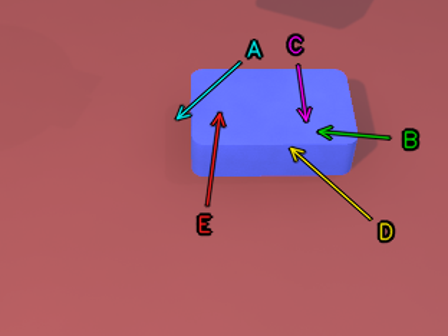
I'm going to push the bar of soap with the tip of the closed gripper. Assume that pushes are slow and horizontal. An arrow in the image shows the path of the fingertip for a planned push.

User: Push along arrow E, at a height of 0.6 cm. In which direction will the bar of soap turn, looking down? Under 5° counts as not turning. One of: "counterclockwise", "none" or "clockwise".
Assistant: clockwise
